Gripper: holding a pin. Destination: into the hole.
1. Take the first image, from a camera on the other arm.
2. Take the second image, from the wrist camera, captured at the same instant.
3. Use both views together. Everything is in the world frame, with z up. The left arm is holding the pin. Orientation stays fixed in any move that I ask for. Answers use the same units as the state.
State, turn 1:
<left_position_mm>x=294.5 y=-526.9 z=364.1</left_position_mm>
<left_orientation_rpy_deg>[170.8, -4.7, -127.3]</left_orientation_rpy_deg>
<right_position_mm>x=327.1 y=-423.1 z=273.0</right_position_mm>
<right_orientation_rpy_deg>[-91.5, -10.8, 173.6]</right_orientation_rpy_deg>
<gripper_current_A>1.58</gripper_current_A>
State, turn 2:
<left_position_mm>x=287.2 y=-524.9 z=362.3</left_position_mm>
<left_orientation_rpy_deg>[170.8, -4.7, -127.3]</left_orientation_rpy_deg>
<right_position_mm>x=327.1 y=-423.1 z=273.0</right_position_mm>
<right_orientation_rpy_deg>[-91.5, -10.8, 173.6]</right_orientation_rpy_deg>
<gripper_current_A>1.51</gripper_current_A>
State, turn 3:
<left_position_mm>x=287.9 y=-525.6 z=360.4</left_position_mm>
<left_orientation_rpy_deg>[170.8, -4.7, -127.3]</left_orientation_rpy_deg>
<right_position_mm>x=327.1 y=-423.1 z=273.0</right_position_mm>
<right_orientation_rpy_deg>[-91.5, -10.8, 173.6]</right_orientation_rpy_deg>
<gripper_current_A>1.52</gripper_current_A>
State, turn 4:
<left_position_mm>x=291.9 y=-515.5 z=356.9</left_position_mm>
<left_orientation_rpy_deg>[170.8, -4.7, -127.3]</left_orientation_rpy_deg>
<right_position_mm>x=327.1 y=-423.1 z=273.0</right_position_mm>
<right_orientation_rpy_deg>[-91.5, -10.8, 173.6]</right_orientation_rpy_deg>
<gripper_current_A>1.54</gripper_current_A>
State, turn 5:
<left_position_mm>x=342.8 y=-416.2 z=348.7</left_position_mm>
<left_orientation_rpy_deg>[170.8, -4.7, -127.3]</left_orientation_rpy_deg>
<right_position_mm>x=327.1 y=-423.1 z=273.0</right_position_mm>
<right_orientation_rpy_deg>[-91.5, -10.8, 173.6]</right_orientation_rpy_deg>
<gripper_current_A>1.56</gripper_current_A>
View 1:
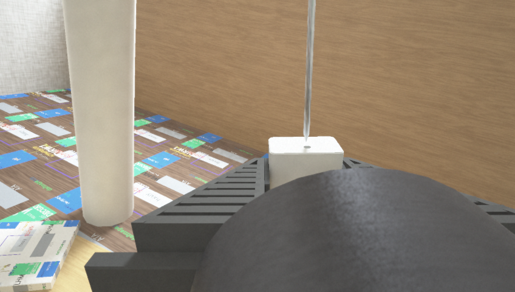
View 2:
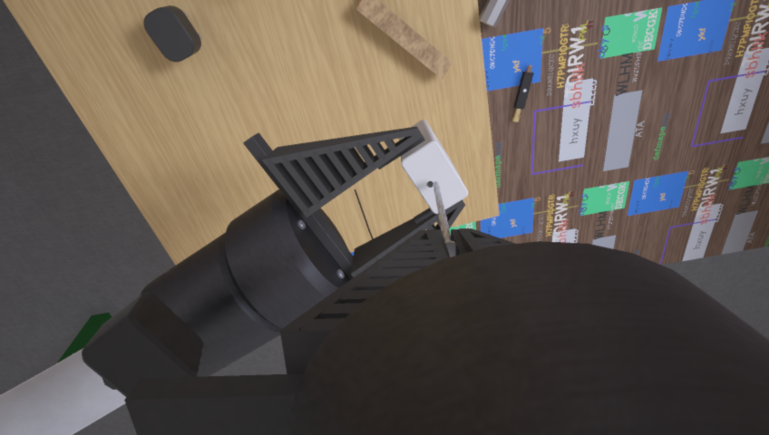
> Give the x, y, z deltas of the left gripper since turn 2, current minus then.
x=55.6 y=108.7 z=-13.6
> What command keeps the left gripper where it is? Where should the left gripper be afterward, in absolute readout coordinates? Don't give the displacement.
x=342.8 y=-416.2 z=348.7
